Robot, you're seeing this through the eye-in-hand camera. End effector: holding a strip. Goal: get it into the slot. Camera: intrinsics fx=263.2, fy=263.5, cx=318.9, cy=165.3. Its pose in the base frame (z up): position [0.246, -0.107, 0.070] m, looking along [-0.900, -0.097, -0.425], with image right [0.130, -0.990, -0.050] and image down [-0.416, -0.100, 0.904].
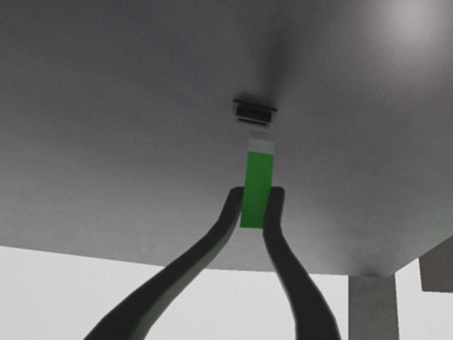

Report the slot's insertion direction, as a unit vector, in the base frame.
[0.00, 0.00, -1.00]

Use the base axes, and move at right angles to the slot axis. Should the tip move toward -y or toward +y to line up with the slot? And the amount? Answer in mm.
5 mm +y

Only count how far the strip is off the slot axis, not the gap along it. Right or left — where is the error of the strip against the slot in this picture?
Right

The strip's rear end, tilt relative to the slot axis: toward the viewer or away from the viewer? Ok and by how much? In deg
1 deg away

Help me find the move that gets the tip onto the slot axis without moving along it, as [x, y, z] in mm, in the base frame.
[3.2, 4.5, 0.0]

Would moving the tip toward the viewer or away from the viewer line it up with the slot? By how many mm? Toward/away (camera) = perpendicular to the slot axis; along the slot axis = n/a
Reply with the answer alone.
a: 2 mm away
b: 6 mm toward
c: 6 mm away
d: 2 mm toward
d

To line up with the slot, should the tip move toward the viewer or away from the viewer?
Toward

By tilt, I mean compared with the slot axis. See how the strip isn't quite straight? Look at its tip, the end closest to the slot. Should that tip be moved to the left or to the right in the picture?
Right

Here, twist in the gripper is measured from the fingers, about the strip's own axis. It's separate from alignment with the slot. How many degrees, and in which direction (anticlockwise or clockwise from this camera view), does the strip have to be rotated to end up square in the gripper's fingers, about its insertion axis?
19°, anticlockwise

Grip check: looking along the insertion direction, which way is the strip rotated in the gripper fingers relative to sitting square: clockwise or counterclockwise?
Clockwise

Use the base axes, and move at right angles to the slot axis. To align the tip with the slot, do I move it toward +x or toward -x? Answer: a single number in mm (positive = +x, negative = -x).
3

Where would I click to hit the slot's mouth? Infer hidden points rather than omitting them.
[252, 122]

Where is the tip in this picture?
[263, 132]

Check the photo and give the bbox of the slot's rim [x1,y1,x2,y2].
[239, 118, 266, 126]

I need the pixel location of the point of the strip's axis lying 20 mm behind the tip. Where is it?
[259, 174]

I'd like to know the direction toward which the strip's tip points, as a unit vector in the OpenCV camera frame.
[0.00, -0.92, 0.39]

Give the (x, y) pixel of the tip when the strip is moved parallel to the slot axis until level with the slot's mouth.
[263, 127]

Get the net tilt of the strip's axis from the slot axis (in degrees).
4
